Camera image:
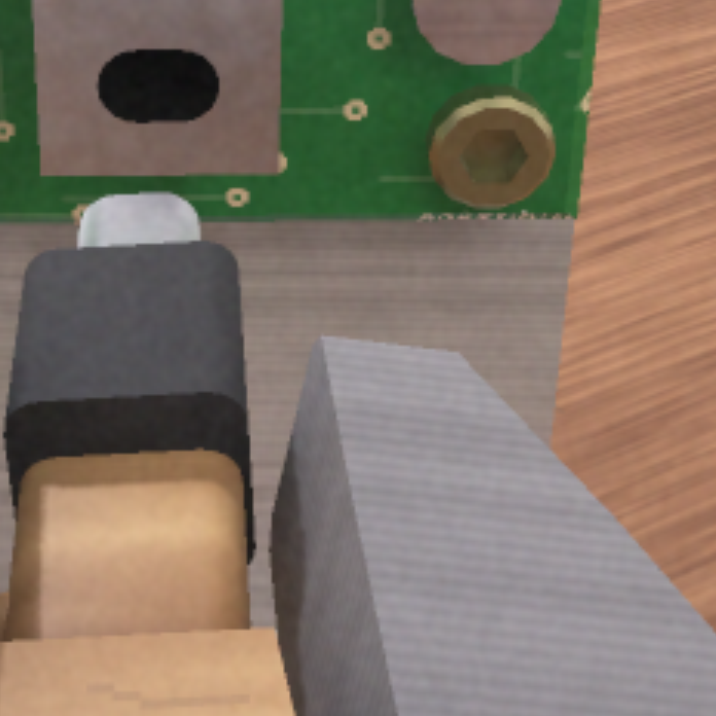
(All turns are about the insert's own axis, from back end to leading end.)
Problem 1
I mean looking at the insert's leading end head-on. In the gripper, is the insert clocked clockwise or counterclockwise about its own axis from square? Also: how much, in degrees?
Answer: clockwise, 13°
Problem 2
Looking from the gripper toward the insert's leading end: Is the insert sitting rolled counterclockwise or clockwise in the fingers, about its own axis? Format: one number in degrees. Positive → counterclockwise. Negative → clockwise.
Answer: 13
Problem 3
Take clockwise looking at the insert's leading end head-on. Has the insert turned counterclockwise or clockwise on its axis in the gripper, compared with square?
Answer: clockwise
